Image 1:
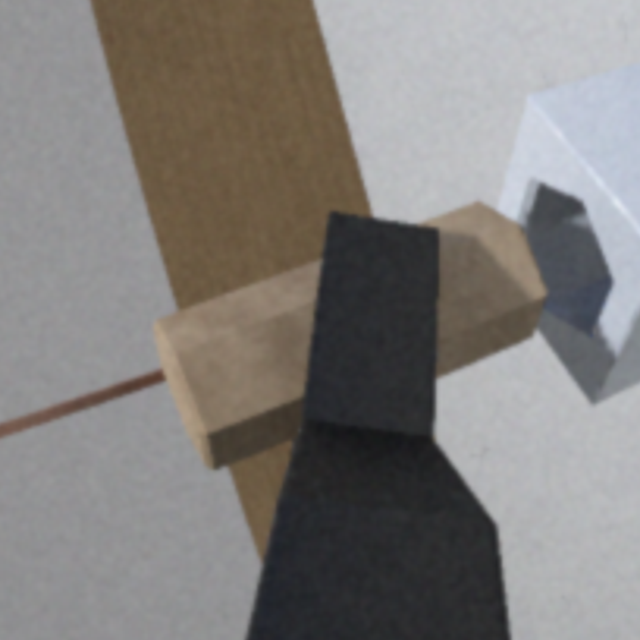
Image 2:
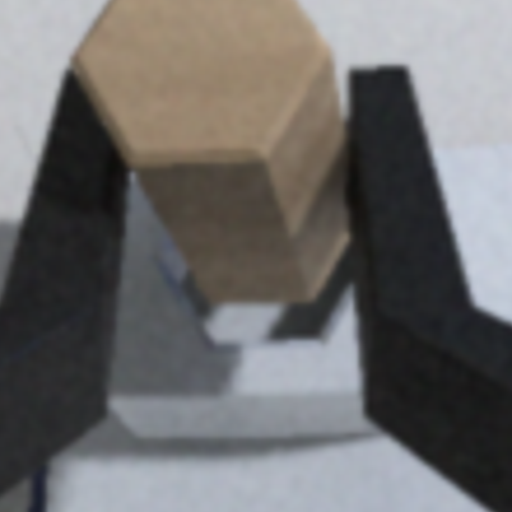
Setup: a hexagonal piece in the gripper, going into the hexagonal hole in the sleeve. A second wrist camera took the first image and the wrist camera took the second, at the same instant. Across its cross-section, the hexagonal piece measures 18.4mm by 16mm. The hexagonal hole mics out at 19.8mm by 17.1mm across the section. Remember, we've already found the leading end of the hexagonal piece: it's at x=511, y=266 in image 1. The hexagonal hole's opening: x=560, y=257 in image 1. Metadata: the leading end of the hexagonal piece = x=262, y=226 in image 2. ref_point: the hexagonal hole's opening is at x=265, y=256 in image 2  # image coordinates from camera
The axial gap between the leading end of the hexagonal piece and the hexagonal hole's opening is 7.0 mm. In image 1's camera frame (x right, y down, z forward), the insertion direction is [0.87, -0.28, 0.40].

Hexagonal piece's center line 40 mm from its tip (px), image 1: x=212, y=384
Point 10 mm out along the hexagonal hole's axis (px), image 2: x=261, y=231
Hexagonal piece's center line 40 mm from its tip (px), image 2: x=205, y=74
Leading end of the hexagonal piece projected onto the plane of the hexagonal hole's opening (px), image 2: x=264, y=244
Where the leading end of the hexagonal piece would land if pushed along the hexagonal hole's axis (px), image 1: x=555, y=249
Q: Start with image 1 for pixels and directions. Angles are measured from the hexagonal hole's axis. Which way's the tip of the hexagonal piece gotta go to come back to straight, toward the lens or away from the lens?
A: Away
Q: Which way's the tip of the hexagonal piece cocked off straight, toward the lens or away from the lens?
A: Toward
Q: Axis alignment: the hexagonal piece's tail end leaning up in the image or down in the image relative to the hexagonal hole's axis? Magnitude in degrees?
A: Down, 1.1°
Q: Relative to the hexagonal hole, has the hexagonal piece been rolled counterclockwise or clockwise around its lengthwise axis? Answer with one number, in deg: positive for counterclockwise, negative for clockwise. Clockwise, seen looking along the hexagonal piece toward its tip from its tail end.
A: -0.8
